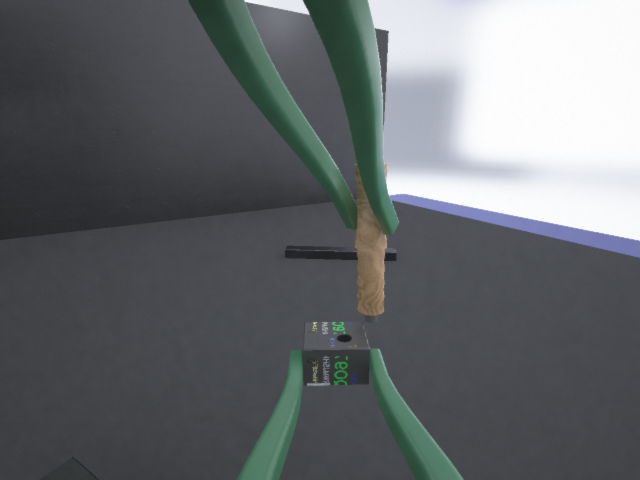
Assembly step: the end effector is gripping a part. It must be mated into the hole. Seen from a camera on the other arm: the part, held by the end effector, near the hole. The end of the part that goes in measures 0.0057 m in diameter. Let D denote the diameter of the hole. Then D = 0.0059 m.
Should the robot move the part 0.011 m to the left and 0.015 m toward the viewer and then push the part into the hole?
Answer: Yes. It's already straight, so go ahead.
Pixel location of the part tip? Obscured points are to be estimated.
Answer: (370, 320)
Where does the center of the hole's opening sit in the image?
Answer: (344, 337)
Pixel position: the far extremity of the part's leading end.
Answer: (370, 317)
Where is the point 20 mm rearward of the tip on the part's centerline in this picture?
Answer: (370, 276)
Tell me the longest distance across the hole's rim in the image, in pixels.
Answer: 15
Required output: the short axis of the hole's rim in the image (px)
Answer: 8
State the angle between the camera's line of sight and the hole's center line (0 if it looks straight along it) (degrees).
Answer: 59
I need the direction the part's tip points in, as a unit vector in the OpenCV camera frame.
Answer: [0.03, 0.97, 0.25]
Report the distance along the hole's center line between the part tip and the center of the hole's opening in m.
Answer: 0.000 m
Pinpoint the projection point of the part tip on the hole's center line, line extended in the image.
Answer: (344, 337)
